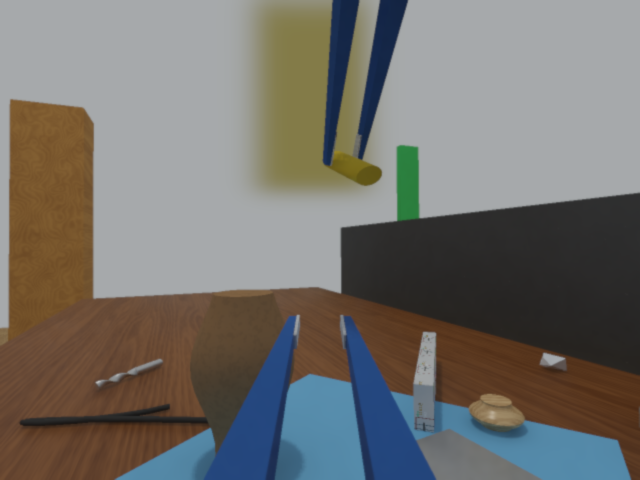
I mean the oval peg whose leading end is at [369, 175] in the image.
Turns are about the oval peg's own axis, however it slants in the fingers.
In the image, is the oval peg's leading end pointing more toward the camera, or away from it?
toward
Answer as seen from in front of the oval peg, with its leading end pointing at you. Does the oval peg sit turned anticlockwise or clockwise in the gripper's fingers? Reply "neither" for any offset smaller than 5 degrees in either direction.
anticlockwise
